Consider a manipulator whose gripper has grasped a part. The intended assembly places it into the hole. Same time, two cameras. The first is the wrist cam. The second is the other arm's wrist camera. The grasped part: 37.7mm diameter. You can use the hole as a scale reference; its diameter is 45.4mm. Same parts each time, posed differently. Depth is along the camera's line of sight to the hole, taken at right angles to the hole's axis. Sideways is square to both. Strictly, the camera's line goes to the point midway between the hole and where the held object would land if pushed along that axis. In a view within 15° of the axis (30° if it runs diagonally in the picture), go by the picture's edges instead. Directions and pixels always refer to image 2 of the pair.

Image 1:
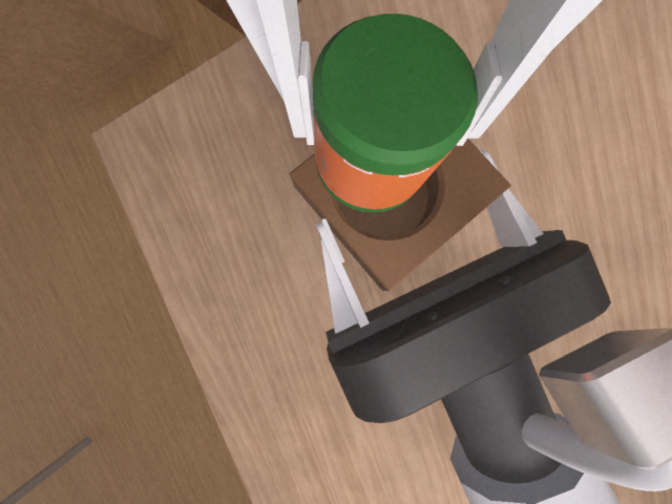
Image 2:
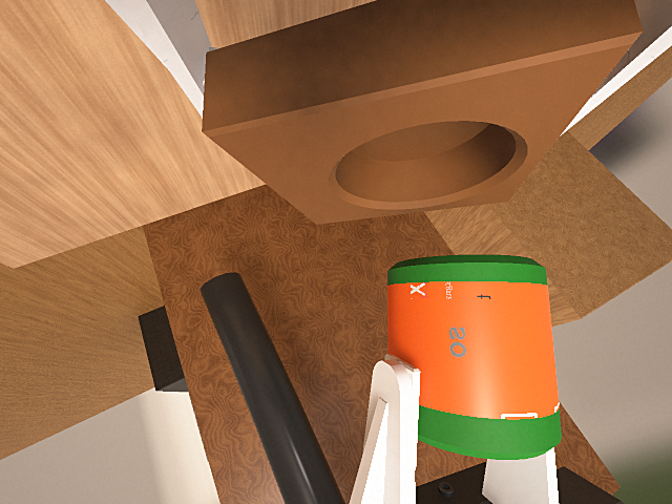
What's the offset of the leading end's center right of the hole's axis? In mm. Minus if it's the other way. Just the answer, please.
+7.4
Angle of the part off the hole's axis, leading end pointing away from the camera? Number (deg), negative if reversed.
-1
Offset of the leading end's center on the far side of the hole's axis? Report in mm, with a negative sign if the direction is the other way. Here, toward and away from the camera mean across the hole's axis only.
+6.8
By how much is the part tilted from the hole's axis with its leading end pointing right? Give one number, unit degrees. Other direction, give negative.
+4
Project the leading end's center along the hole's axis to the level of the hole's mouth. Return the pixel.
(449, 183)
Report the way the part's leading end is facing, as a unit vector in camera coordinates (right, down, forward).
[0.02, -0.99, 0.17]

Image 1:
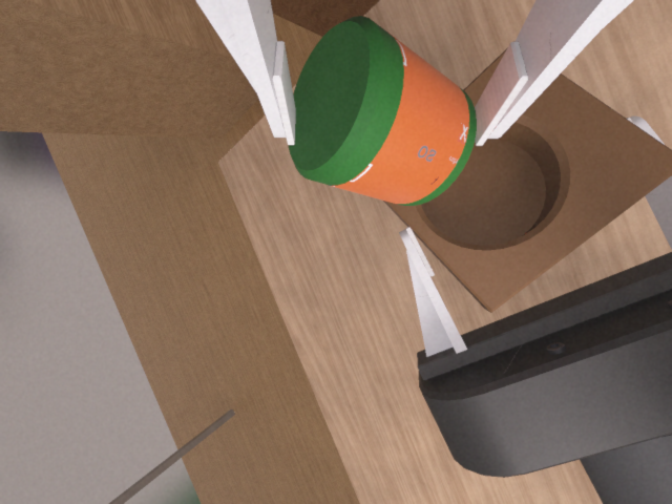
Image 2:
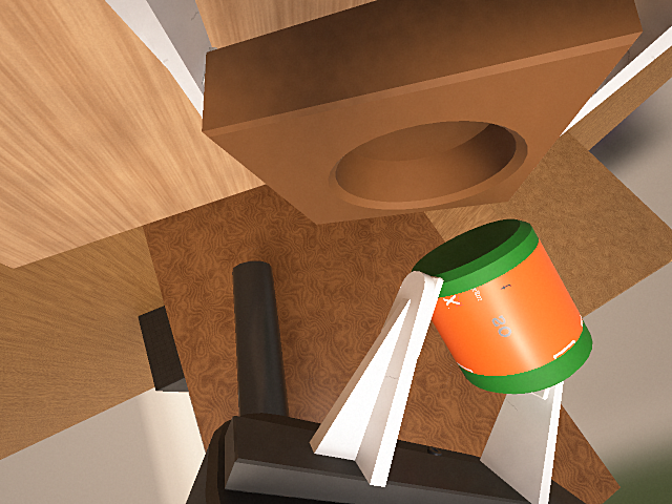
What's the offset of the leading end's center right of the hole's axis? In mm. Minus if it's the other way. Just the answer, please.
+8.9
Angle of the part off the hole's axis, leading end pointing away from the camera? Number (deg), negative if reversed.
-25
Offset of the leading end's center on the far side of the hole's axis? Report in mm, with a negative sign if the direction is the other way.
+18.8
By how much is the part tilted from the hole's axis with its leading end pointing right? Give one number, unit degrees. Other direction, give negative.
-22
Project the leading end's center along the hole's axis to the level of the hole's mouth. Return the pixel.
(454, 196)
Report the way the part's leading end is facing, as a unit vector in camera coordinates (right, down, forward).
[-0.52, -0.85, -0.07]

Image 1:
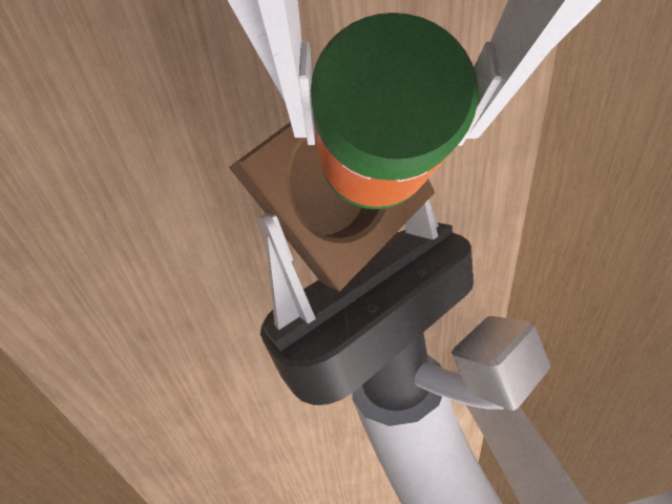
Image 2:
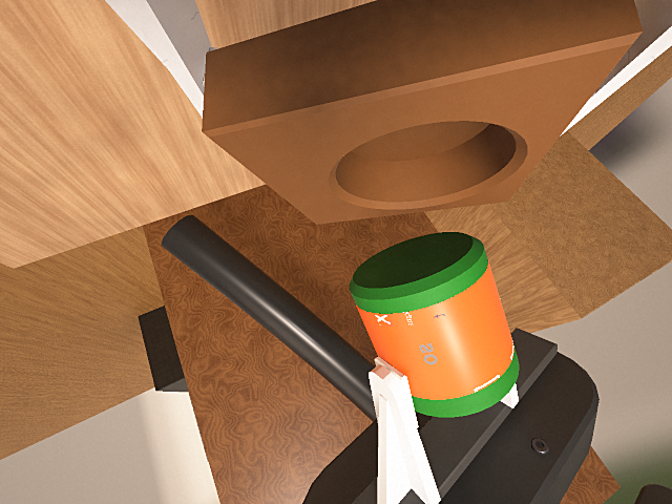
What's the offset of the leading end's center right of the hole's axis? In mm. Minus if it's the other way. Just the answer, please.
-4.9
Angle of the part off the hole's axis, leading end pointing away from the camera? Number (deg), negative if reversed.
-30
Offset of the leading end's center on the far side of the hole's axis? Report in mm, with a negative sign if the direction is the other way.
+6.0
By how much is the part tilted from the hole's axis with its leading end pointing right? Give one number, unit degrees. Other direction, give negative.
-13
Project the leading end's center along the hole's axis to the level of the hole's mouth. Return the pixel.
(403, 189)
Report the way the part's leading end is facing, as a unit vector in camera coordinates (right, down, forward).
[-0.39, -0.89, -0.23]

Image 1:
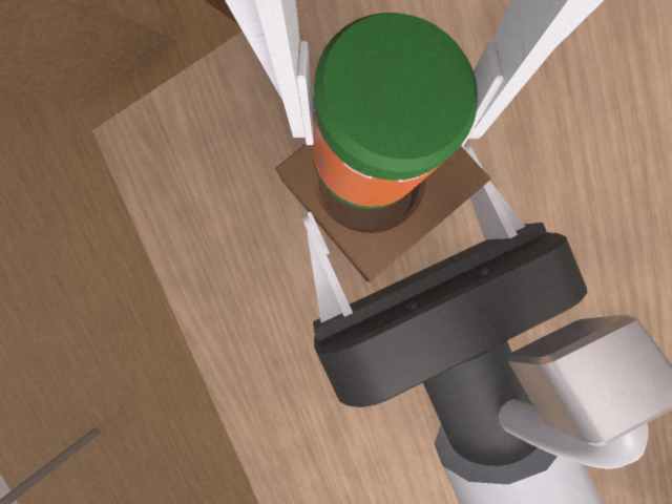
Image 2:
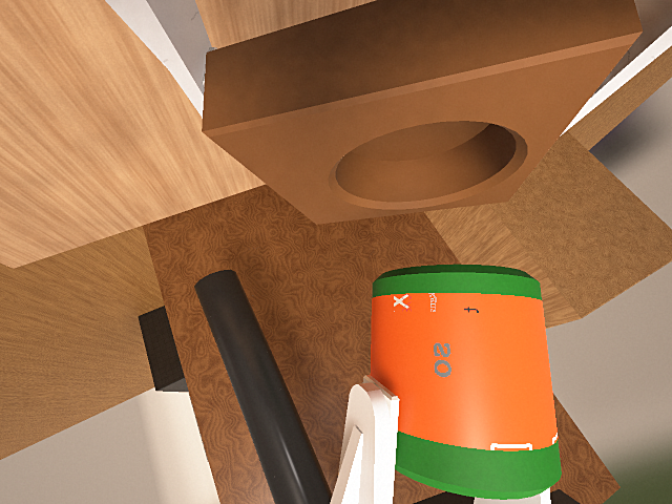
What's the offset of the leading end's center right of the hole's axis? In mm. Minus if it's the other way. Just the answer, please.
+4.3
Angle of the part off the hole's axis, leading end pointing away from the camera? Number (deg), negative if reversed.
+4
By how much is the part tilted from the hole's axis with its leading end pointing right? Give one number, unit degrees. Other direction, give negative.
+4
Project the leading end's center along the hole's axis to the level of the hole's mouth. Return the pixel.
(437, 177)
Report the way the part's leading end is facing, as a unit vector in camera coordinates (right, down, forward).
[0.05, -0.97, 0.24]

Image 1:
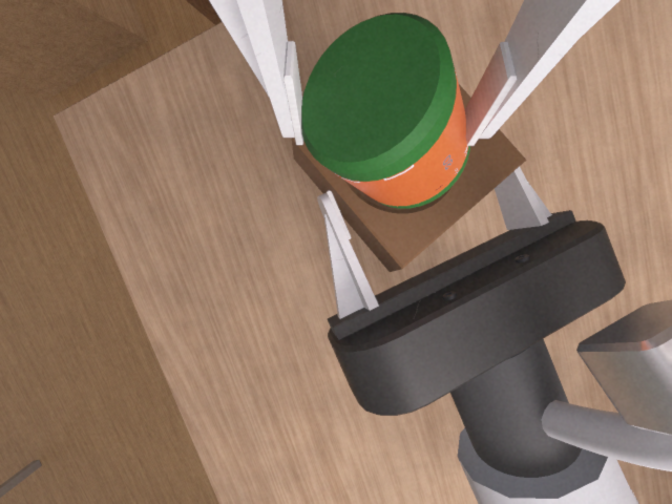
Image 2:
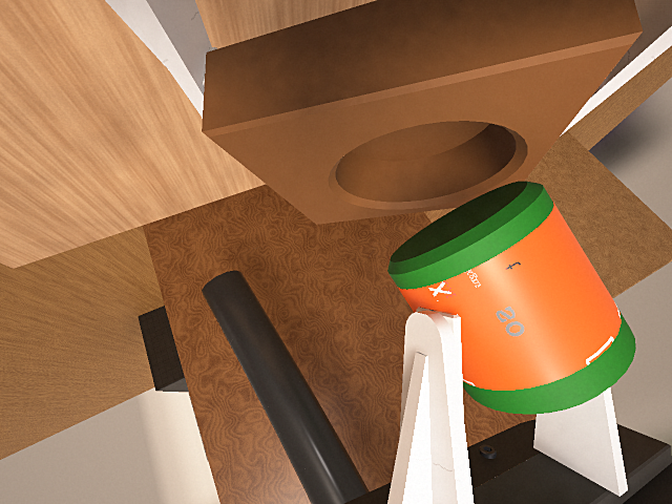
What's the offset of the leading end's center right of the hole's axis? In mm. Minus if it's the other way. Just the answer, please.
+6.2
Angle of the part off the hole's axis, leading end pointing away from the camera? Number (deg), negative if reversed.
-25
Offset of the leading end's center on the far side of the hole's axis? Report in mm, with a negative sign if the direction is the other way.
-5.3
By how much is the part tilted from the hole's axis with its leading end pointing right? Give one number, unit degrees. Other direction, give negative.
-25
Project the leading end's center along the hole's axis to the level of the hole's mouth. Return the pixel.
(444, 165)
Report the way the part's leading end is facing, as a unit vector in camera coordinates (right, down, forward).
[-0.55, -0.83, -0.05]
